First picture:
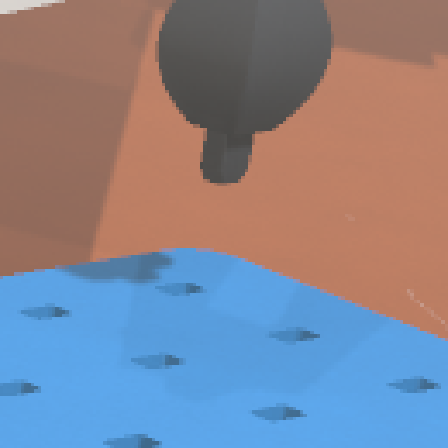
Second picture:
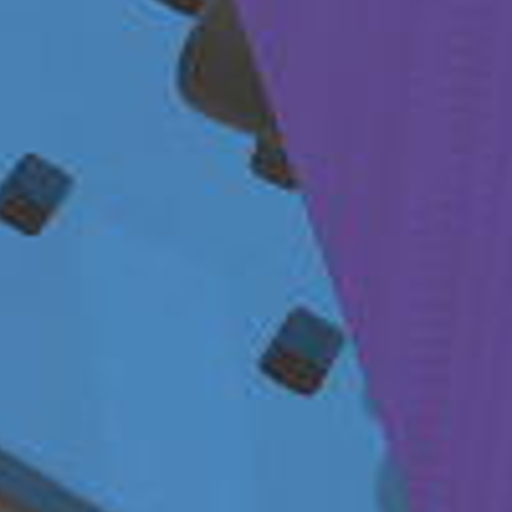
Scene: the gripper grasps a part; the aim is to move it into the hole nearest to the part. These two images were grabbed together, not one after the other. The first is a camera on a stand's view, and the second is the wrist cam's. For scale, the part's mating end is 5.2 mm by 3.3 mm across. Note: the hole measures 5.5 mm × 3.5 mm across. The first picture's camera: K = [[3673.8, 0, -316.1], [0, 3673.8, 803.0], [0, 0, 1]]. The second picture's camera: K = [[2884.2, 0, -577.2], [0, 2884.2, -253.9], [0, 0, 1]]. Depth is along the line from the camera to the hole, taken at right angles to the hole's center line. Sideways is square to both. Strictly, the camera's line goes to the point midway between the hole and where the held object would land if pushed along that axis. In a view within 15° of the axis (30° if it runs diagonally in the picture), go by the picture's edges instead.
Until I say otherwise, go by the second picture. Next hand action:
Swing the part's back end 2° away from the camera, pivoting on its tip. Twist it 8° clockwise, as seen from its back end. Shift the part 4.6 mm right and 1.6 mm toward the camera. Then guide it straight in.
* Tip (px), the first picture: [221, 180]
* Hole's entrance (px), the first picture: [179, 288]
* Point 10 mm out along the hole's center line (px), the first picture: [192, 202]
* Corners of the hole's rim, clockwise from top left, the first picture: [151, 287], [186, 281], [208, 290], [173, 296]
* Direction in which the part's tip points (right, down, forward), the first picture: [-0.11, 0.91, 0.41]
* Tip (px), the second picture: [285, 159]
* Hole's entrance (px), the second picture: [302, 352]
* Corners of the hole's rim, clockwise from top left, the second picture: [295, 303], [351, 335], [309, 402], [253, 368]
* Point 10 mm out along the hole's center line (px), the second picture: [343, 255]
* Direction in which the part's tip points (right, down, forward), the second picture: [0.02, 0.66, 0.75]
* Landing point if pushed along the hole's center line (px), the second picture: [233, 297]
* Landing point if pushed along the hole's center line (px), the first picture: [204, 302]
